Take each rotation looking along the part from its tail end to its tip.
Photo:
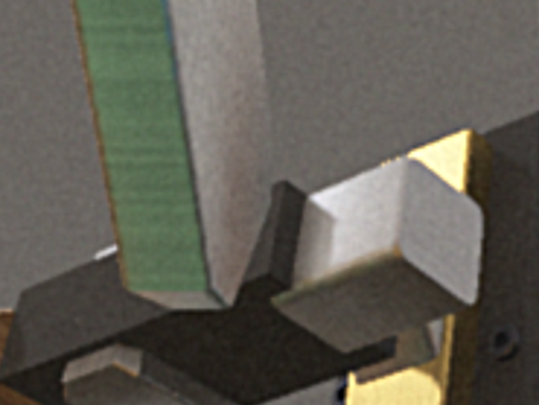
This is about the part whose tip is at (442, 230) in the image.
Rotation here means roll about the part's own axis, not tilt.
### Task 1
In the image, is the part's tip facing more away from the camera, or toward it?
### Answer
toward

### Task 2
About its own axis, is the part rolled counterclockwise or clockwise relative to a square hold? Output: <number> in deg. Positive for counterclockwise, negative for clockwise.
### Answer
0
